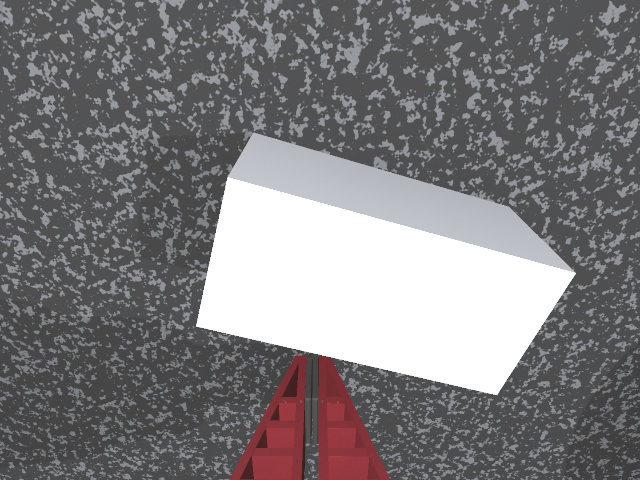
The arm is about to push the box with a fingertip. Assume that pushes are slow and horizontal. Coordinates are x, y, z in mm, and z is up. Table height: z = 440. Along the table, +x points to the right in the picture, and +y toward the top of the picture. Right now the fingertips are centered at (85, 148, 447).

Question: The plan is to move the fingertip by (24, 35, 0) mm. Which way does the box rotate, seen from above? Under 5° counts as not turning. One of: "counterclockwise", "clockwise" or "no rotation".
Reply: counterclockwise
